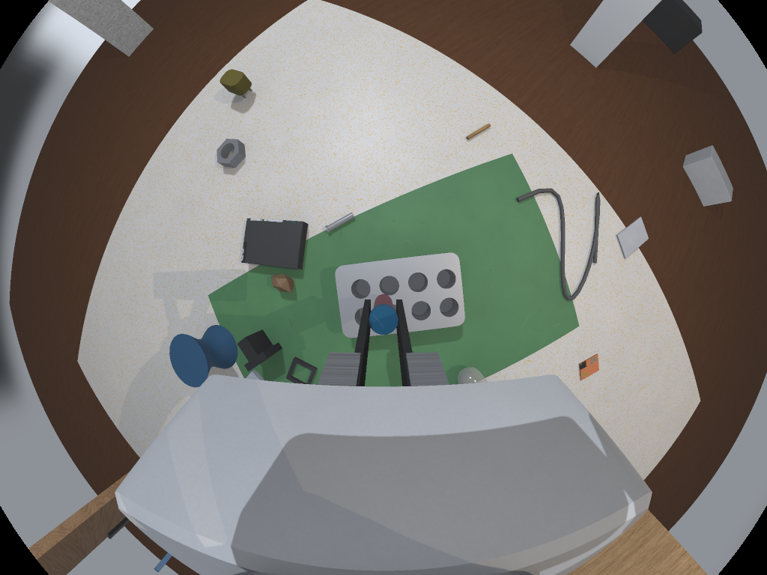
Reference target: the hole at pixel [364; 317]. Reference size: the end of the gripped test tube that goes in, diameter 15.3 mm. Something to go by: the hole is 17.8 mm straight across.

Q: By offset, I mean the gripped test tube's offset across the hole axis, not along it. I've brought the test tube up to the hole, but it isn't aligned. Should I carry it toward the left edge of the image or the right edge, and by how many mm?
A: The left edge, 18.2 mm

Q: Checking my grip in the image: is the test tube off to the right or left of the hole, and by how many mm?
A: Right, 18.2 mm

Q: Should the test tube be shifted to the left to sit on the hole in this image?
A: Yes

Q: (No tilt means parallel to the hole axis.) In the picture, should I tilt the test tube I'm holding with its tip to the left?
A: No

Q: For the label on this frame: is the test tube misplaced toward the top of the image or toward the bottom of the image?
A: Top

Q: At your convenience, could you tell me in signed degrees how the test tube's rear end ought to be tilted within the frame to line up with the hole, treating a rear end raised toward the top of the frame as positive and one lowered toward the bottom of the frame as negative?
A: +3°

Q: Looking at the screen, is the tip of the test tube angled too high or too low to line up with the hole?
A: Too high
